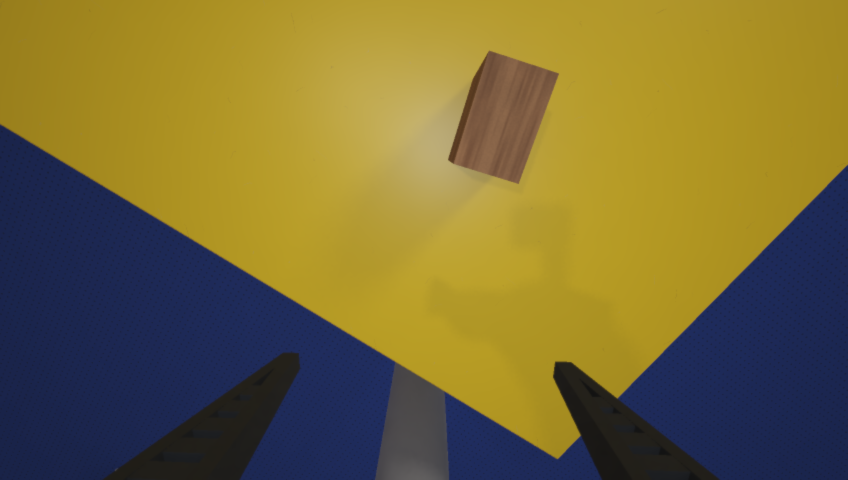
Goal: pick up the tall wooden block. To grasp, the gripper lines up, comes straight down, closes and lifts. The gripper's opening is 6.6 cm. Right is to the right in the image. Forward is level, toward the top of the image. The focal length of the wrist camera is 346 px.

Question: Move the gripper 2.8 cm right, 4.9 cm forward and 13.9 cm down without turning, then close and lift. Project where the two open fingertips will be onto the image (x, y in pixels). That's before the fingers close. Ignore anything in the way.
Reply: (421, 156) and (529, 158)

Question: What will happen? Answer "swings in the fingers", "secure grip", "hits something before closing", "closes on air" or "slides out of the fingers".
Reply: secure grip
